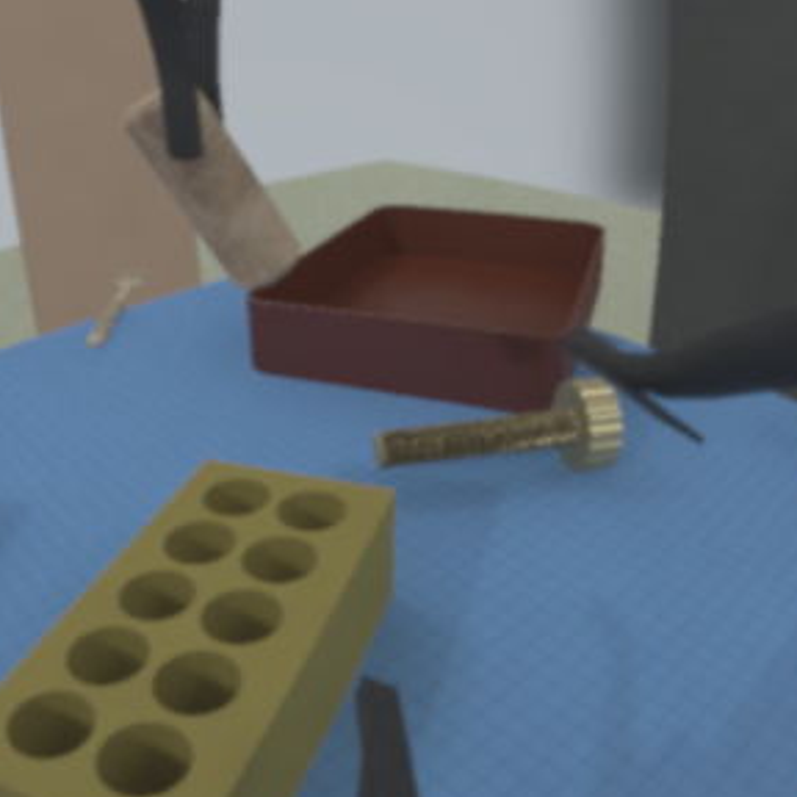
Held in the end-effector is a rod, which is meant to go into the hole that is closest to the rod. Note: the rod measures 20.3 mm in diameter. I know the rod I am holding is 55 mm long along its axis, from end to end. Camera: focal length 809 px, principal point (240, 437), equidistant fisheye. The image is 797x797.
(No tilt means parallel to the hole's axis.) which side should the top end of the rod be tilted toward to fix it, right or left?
right
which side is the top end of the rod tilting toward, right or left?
left
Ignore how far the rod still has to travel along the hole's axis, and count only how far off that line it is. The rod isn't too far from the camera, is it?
Yes, it is.
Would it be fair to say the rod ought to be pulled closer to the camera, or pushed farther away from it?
pulled
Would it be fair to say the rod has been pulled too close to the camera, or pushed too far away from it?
pushed
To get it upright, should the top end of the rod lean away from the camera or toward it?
away
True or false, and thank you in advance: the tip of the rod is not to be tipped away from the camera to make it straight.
True
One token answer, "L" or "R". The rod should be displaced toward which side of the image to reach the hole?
R
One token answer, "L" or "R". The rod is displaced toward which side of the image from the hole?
L
